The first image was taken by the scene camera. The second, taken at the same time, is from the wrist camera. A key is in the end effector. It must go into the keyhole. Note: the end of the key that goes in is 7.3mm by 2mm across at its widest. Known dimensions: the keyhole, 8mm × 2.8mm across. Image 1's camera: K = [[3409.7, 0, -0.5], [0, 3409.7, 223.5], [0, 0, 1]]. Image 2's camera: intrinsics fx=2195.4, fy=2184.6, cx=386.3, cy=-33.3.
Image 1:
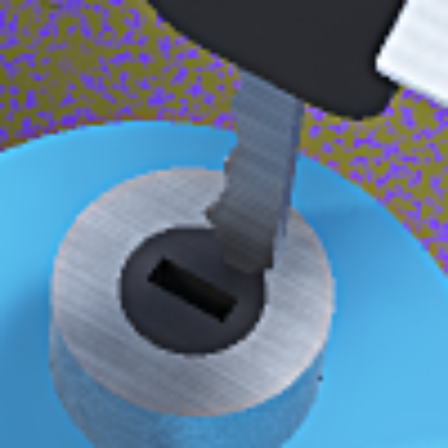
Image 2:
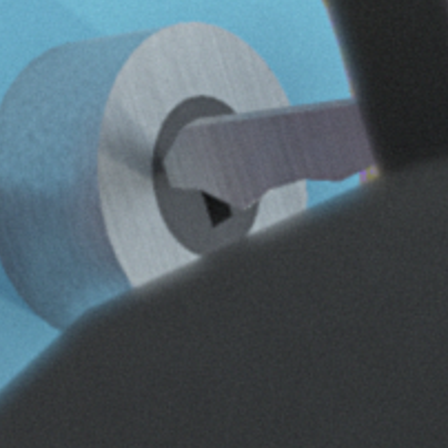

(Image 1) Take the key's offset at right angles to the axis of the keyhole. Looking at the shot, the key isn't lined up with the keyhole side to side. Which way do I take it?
Left

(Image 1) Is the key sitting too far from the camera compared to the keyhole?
Yes
